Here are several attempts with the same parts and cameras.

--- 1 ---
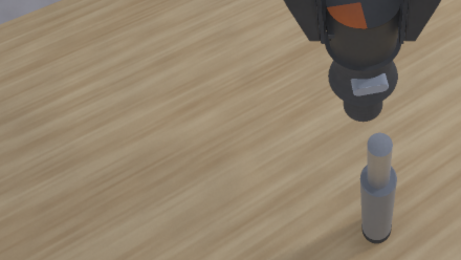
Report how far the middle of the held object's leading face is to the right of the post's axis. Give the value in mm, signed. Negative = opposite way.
-6.2
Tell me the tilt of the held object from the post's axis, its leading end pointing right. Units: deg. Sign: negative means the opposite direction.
-1
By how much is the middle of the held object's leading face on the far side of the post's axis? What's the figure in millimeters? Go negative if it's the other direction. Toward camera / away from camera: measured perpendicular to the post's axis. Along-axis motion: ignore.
6.7
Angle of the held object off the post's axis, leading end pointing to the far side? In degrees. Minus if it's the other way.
0
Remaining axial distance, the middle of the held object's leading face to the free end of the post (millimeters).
18.0 mm

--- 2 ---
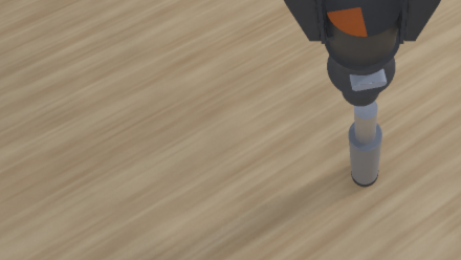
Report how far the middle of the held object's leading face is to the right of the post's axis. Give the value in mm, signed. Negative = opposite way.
-2.0
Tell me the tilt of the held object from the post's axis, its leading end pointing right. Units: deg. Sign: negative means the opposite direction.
-1
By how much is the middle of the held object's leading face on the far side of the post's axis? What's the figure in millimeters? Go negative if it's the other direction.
-1.1
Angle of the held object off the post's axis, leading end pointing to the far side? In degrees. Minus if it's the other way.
0
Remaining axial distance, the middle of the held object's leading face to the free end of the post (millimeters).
22.0 mm

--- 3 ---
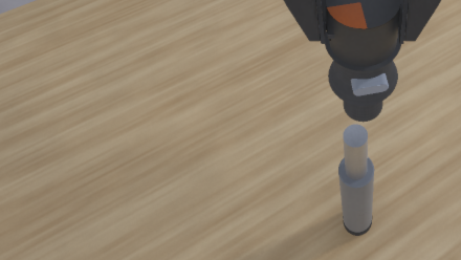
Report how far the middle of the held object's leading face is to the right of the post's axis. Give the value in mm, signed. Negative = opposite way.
2.9
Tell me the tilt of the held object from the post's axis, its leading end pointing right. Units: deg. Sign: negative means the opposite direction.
0
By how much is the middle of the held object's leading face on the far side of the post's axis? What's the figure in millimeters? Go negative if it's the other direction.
2.4
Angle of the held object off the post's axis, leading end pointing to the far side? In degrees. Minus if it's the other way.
0
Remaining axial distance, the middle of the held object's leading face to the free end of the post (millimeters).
19.7 mm

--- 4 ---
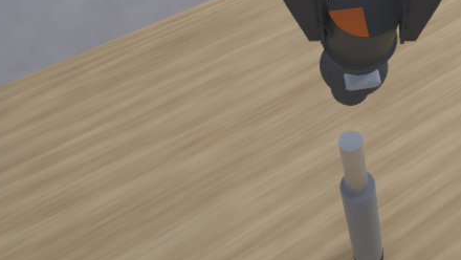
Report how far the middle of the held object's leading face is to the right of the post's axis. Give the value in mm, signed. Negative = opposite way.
2.7
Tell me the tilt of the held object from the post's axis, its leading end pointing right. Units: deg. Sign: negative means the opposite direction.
-7
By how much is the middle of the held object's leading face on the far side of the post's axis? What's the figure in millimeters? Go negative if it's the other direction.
3.4
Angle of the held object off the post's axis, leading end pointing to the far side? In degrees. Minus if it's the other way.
19
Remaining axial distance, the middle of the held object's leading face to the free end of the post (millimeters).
27.0 mm

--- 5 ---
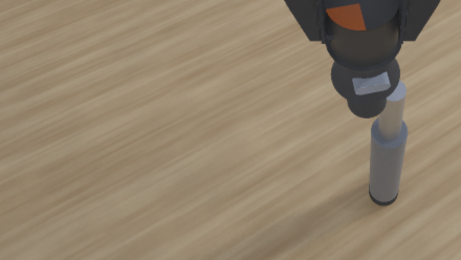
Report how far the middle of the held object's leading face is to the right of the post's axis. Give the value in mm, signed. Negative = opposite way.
-9.3
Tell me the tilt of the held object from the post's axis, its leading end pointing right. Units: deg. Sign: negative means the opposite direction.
2
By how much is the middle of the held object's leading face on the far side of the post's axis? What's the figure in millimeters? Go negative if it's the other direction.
-7.7
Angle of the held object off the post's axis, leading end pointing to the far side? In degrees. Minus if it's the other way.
2
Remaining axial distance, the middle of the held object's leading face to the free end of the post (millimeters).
4.5 mm

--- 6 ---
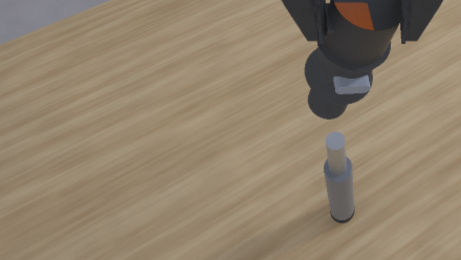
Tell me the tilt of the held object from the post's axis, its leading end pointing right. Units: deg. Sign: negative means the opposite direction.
-15
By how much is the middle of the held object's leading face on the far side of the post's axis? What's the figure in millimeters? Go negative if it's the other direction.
-17.1
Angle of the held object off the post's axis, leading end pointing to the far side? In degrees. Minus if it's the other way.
2
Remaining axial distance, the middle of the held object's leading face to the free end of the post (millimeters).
68.8 mm

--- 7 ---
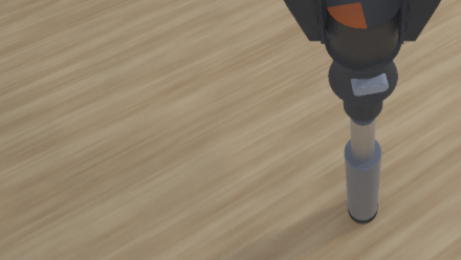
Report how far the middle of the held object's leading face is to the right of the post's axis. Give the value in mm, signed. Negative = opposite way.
0.0
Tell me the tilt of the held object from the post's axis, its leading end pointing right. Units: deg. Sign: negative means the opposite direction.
0
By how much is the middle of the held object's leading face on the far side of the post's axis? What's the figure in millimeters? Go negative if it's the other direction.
0.0
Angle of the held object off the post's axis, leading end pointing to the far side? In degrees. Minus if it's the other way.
0
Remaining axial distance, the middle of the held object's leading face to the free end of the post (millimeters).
6.8 mm

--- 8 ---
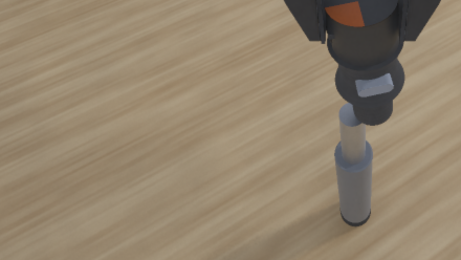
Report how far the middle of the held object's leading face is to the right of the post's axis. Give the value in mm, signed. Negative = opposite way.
7.3
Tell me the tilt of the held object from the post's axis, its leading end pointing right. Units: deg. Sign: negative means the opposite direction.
4
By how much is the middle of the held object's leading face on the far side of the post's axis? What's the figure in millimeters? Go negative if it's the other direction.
0.7
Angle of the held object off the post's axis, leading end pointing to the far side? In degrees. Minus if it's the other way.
-2
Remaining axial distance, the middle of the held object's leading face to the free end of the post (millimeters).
3.0 mm
